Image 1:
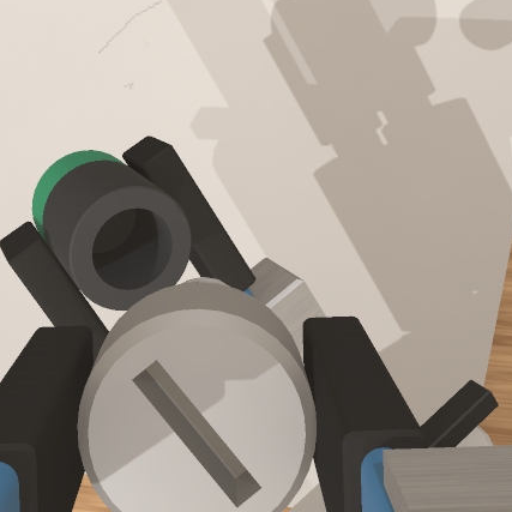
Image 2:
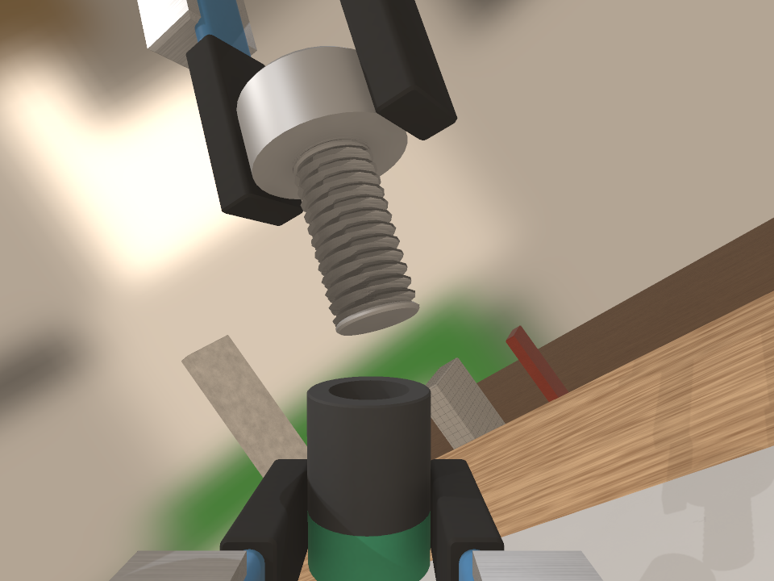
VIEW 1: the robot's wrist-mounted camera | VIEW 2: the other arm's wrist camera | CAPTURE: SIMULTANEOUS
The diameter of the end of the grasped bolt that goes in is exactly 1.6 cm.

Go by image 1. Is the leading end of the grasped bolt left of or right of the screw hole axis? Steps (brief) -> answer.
Leading end at [202, 319], screw hole at [133, 249]
Gap along the axis ≈ 15.1 mm
Pushed straight in, it lands at [173, 290]
Its miss has a component of 40.4 px right
Scale that way ≈ 4.88 px/mm
Offset = 40.4 / 4.88 = 8.3 mm
=> right

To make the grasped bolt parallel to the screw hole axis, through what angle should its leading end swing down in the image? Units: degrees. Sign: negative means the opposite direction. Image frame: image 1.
-7

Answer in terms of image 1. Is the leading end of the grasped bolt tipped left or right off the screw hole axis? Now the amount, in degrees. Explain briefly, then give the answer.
Leading end at [202, 319]
30 mm back along its center line: [199, 380]
If it were straight, that would be at [280, 395]
The difference has a component of 74.6 px left
At about 6.27 px/mm, that's 74.6 / 6.27 = 11.9 mm
Its back end leans asin(11.9 / 30) = 23° that way, so its leading end points right
=> 23° right

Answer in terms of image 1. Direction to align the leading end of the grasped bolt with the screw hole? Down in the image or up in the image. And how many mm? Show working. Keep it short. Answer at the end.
Leading end at [202, 319], screw hole at [133, 249]
Gap along the axis ≈ 15.1 mm
Pushed straight in, it lands at [173, 290]
Its miss has a component of 47.0 px down in the image
Scale that way ≈ 4.9 px/mm
Offset = 47.0 / 4.9 = 9.6 mm
=> 9.6 mm up
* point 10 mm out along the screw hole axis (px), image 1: [150, 265]
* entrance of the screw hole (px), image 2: [369, 389]
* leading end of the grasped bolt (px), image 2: [378, 322]
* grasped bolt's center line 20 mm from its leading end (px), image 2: [349, 220]
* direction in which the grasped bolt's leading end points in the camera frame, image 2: [0.28, 0.93, -0.25]
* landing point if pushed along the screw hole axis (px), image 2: [378, 406]
